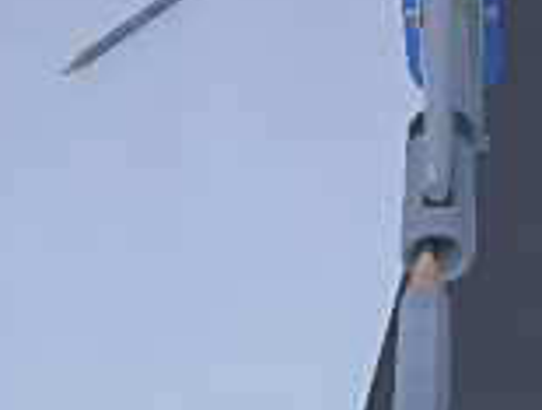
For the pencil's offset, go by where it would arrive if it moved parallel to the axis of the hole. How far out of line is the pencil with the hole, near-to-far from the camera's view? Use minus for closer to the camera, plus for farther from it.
-9 mm
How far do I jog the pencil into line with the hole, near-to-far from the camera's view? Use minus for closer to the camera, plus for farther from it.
+9 mm
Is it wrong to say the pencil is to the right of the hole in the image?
Yes
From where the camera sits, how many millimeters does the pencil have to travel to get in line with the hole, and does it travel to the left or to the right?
2 mm, to the right
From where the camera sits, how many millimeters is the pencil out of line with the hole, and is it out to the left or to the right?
2 mm, to the left
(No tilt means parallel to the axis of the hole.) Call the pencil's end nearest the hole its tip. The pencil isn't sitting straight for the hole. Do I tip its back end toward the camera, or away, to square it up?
Away
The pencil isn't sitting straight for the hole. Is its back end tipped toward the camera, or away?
Toward
